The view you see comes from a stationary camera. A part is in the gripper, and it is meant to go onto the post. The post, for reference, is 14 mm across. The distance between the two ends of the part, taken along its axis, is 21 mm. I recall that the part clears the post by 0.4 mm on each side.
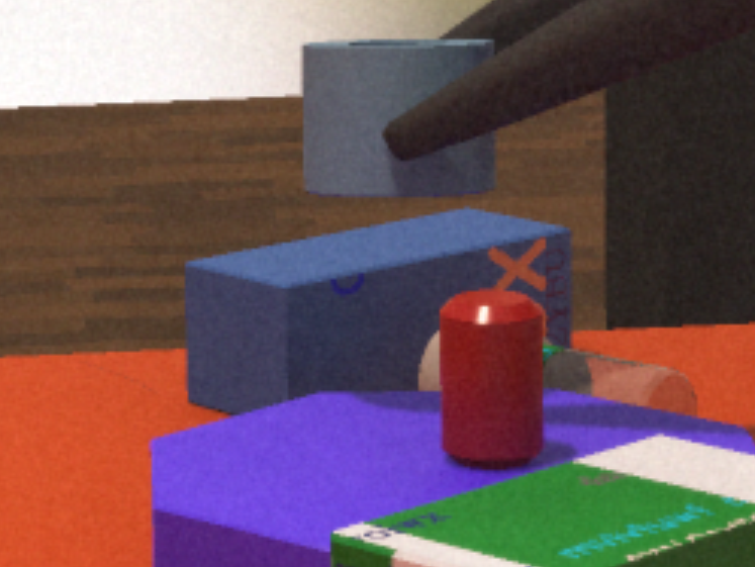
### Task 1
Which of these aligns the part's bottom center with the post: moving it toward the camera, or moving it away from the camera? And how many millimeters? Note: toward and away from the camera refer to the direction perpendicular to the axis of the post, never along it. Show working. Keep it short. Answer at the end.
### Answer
Bottom at [400, 189], post at [491, 298]
Gap along the axis ≈ 9.0 mm
Pushed straight on, it lands at [400, 251]
Its miss has a component of 47.1 px away from the camera
Scale that way ≈ 1.52 px/mm
Offset = 47.1 / 1.52 = 31.0 mm
Answer: toward, 31.0 mm
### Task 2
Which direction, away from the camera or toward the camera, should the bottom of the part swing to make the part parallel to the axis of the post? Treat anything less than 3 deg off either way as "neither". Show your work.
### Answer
If it were straight, the part would be seen about 79° from end-on
It's seen about 85° from end-on
Its upper end leans 85 - 79 = 6° away from the camera, so its bottom points toward the camera
Answer: away
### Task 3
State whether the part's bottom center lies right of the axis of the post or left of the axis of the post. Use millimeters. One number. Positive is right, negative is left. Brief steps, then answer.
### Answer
Bottom at [400, 189], post at [491, 298]
Gap along the axis ≈ 9.0 mm
Pushed straight on, it lands at [400, 251]
Its miss has a component of 89.8 px left
Scale that way ≈ 7.18 px/mm
Offset = 89.8 / 7.18 = 12.5 mm
Answer: -12.5
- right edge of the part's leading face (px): [495, 188]
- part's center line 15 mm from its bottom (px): [398, 85]
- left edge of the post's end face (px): [453, 298]
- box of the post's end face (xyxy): [453, 289, 528, 306]
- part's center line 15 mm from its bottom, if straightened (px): [398, 87]
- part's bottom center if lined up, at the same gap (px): [490, 233]
